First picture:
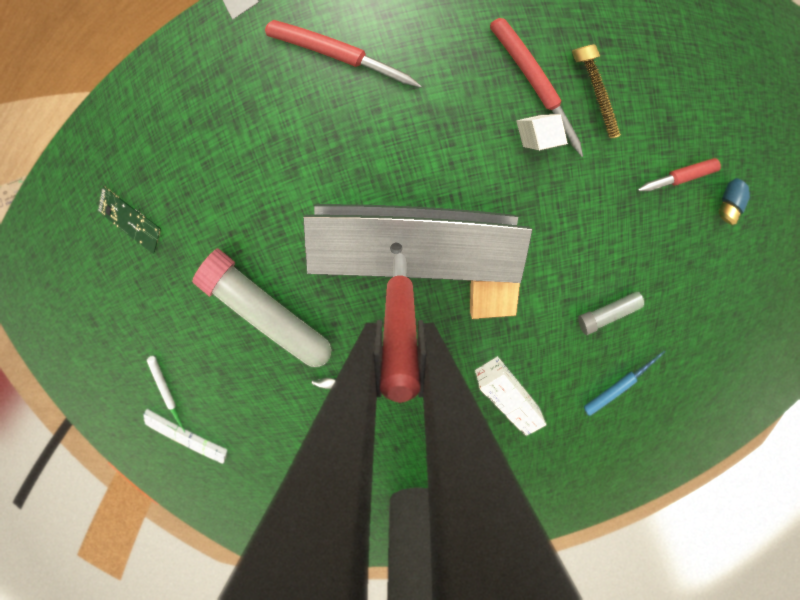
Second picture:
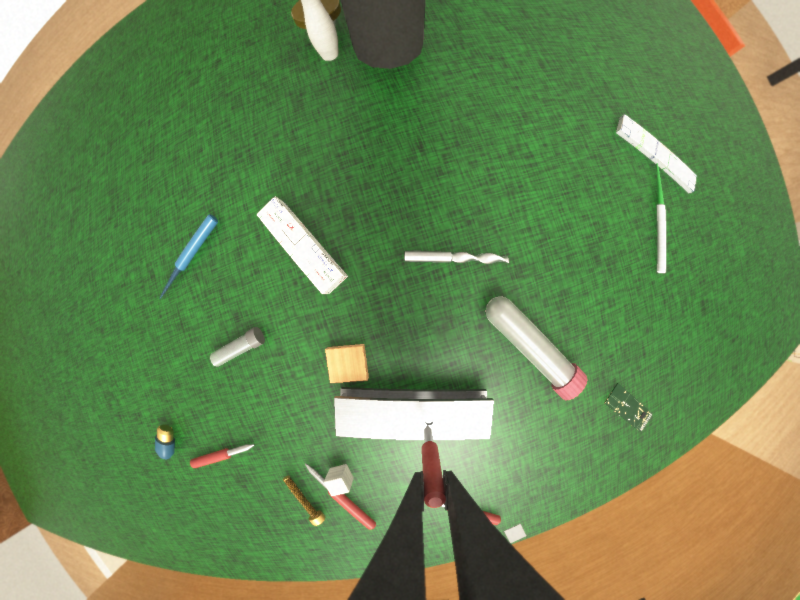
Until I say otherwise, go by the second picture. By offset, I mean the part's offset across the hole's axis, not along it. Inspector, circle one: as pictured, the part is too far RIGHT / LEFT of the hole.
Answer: Left
